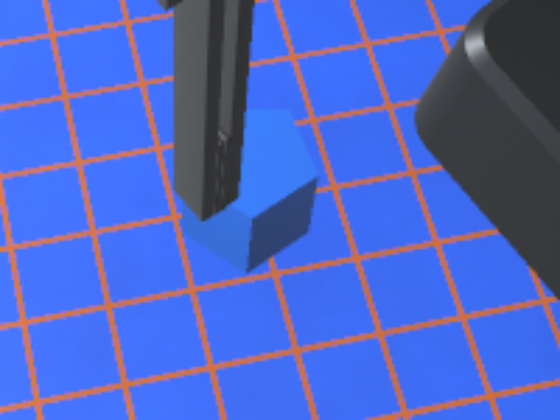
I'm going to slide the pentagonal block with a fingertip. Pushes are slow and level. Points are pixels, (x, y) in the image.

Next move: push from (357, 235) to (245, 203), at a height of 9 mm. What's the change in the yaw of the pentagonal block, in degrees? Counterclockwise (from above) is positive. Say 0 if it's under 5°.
0

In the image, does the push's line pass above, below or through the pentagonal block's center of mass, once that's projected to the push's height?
Through it

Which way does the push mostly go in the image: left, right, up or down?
left
